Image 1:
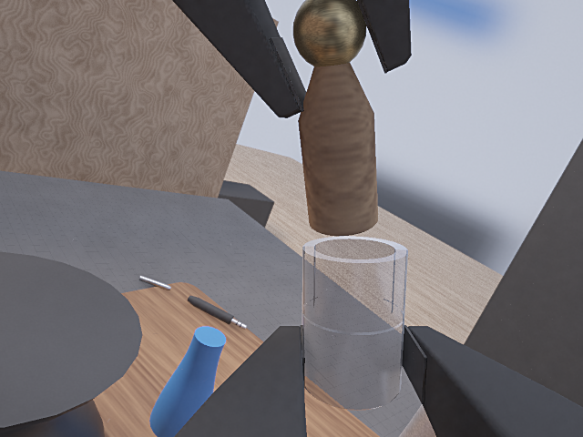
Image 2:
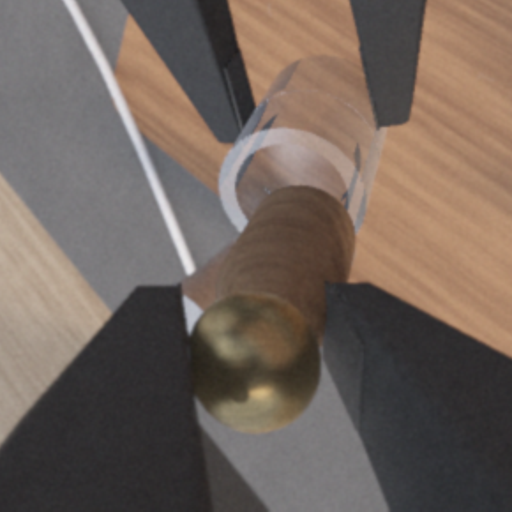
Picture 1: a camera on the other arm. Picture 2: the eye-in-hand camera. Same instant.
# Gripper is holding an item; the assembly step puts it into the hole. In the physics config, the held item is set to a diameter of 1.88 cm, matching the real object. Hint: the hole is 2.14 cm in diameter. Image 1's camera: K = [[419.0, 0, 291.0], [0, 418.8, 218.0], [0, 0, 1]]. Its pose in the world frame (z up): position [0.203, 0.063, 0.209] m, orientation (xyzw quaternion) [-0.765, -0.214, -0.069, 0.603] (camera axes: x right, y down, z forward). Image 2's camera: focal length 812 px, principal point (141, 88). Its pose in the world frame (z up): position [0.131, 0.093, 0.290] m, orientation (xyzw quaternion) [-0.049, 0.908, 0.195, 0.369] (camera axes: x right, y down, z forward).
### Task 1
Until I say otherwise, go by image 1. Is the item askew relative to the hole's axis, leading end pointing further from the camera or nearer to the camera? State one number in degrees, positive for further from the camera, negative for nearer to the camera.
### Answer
13

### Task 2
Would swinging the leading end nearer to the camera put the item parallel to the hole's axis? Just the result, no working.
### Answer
Yes
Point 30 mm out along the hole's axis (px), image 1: (357, 132)
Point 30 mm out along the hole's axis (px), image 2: (249, 290)

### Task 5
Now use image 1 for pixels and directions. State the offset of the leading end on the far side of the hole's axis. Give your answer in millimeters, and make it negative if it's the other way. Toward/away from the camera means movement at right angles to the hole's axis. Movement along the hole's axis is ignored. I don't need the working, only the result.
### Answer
4.4
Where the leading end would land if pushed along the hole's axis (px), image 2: (309, 216)
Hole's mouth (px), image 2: (290, 195)
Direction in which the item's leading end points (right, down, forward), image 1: [0.11, 0.91, 0.39]
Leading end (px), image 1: (343, 221)

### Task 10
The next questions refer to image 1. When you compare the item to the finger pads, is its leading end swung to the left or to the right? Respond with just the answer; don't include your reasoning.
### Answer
Left
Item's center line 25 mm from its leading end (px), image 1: (336, 131)
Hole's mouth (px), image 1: (354, 248)
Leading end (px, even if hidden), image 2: (302, 234)
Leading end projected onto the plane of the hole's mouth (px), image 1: (342, 243)
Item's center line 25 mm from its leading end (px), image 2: (281, 288)
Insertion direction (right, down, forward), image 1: [0.00, 0.98, 0.19]

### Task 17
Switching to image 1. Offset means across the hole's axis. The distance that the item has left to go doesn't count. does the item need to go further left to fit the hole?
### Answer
no

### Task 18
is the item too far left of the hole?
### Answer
yes
